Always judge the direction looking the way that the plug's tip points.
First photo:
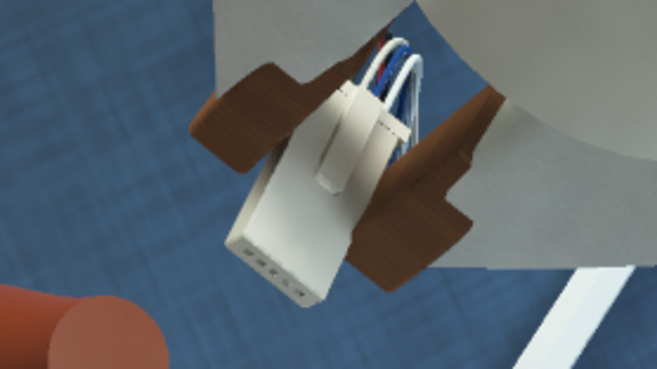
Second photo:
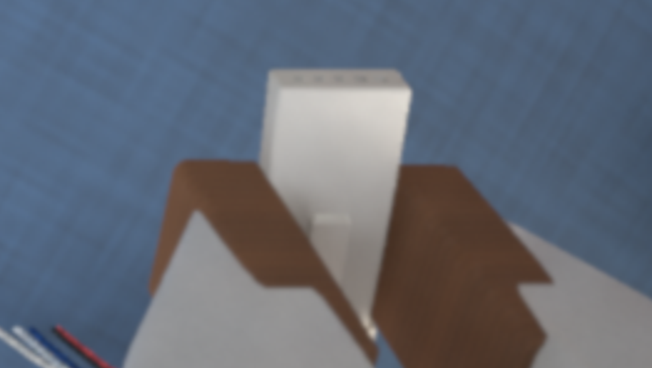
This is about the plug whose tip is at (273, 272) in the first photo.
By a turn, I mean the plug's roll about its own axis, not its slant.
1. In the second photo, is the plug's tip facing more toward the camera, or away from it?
toward
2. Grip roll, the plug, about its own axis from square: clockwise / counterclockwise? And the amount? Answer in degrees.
8.2° counterclockwise
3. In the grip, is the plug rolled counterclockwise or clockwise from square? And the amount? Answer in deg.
8.2° counterclockwise
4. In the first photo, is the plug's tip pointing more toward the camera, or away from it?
toward
